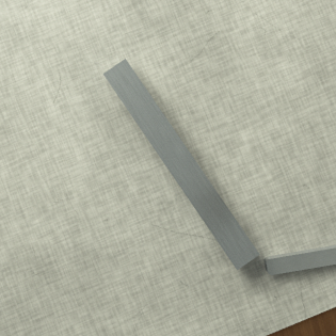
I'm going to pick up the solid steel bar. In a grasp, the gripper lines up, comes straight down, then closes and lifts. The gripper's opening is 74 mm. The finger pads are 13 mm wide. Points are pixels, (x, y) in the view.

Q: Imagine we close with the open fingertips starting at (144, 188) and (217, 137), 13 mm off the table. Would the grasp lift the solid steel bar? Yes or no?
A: Yes
